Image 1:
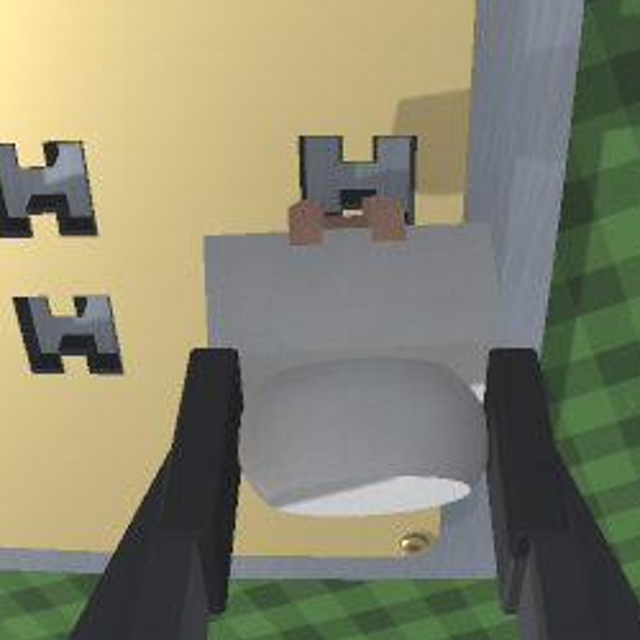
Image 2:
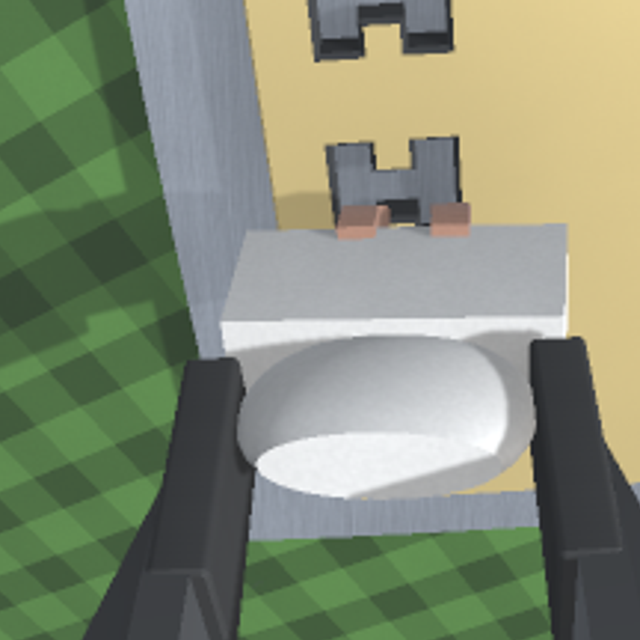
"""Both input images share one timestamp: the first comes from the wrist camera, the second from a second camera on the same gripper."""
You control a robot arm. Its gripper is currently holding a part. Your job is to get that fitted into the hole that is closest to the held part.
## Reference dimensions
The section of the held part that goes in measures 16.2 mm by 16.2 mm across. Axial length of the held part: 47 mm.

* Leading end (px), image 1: [343, 229]
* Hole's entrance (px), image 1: [357, 185]
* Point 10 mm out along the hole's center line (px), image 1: [357, 219]
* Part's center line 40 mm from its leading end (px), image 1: [364, 446]
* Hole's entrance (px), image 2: [396, 196]
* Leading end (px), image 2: [412, 248]
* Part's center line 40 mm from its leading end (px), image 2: [384, 423]
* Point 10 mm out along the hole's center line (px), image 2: [396, 237]
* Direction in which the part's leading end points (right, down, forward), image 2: [0.09, -0.51, 0.85]
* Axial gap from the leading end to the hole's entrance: 13 mm
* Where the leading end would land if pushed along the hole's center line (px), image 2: [410, 195]
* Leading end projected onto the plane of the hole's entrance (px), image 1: [345, 185]

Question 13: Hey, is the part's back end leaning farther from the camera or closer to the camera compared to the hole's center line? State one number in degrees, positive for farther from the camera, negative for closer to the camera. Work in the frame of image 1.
8.6

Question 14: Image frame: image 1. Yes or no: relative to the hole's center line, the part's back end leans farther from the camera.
Yes
